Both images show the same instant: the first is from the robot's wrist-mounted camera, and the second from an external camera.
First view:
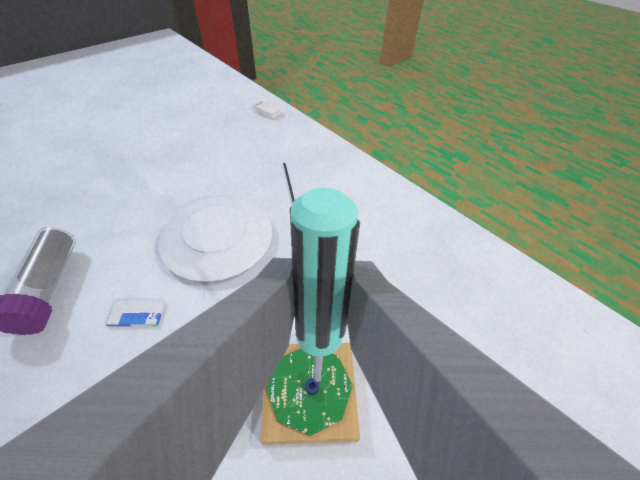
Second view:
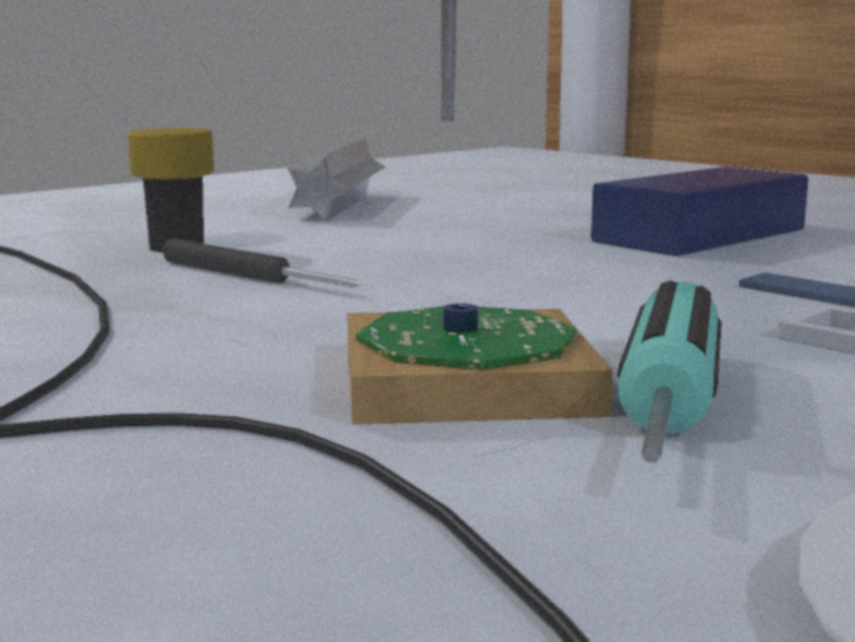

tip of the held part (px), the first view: [317, 378]
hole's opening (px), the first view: [312, 385]
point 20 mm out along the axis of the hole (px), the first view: [312, 373]
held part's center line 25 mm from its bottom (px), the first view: [318, 350]
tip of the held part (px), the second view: [447, 120]
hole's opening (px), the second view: [460, 307]
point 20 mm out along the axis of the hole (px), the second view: [461, 221]
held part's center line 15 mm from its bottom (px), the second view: [448, 54]
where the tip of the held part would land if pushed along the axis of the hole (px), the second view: [446, 297]
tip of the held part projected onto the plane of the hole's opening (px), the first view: [316, 403]

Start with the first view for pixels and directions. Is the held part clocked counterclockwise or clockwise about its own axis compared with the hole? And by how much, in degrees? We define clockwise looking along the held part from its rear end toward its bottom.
Unclear from this view: probably between 33° clockwise and 5° counterclockwise. A closer look or another angle would help.

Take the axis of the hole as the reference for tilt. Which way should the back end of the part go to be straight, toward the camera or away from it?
Toward the camera, by 8°.

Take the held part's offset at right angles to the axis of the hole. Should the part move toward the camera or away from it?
away

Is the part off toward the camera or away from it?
toward

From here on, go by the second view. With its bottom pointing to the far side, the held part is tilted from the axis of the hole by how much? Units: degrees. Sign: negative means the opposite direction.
+8

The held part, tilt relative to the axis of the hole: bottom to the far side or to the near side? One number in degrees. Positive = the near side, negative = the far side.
-8
